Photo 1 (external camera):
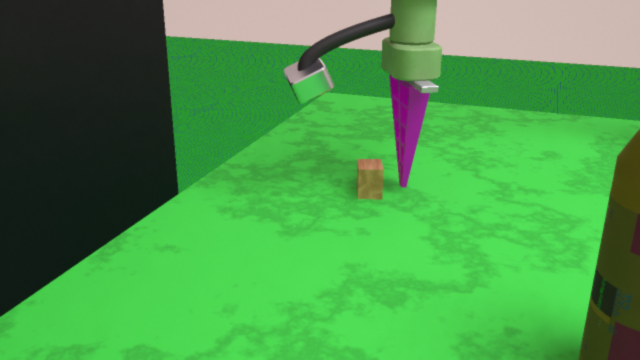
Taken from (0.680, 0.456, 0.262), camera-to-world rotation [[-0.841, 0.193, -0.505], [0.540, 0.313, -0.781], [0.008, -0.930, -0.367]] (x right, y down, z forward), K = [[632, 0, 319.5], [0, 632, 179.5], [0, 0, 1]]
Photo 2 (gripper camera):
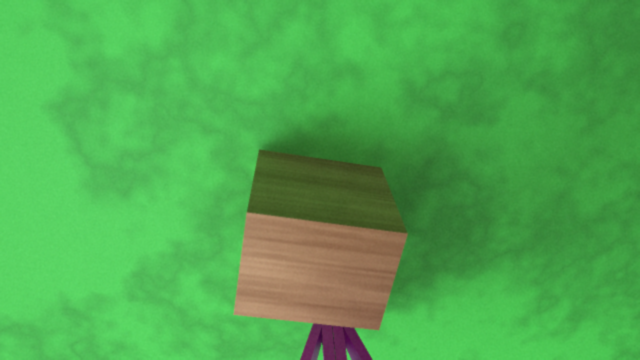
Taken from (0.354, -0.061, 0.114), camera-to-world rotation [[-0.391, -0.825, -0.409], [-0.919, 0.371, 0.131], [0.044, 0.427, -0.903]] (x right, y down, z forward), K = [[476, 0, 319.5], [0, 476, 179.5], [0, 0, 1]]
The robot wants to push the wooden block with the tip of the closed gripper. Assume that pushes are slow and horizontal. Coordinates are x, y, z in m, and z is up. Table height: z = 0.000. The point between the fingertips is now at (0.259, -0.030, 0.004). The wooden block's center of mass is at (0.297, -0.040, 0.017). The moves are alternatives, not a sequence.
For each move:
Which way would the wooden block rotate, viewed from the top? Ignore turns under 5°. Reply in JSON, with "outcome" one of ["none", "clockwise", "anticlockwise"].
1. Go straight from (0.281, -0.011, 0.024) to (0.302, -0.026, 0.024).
{"outcome": "clockwise"}
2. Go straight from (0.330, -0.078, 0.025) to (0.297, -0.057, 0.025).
{"outcome": "clockwise"}
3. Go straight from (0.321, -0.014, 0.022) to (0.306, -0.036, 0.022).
{"outcome": "clockwise"}
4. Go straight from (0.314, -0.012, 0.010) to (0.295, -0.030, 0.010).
{"outcome": "anticlockwise"}
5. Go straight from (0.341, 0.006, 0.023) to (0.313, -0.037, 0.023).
{"outcome": "clockwise"}
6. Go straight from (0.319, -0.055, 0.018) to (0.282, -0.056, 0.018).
{"outcome": "clockwise"}
